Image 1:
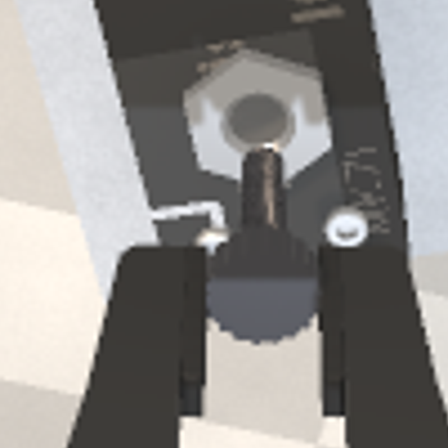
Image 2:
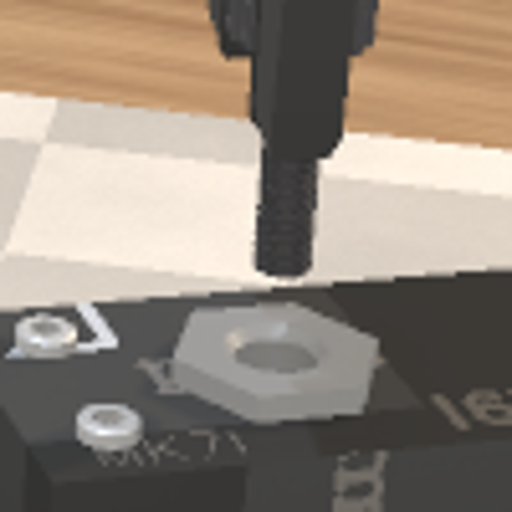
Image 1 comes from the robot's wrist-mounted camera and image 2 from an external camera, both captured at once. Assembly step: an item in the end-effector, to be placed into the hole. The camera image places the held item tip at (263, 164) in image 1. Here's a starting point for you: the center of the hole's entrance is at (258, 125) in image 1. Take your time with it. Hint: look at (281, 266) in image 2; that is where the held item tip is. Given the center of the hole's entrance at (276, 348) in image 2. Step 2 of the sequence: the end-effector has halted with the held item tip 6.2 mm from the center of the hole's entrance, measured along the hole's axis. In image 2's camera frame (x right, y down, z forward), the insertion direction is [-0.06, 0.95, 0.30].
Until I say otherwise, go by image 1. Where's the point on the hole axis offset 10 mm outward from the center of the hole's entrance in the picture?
(258, 185)
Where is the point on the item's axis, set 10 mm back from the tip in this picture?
(263, 228)
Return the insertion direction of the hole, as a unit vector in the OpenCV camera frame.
[0.00, -0.55, 0.83]
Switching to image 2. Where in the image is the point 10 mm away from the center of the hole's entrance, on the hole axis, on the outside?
(289, 209)
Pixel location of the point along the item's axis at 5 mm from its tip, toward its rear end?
(287, 196)
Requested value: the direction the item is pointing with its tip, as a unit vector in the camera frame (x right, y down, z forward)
[-0.05, 0.95, 0.30]
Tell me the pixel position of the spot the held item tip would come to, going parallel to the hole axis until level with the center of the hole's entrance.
(273, 351)
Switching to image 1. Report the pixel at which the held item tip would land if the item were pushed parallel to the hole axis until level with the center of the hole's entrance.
(263, 127)
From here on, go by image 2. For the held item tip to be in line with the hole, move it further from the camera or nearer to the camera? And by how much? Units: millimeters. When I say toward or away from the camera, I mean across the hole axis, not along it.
0.5 mm further
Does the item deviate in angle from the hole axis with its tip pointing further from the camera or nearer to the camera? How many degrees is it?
0.1° further
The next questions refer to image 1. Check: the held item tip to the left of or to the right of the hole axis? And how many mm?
0.5 mm right
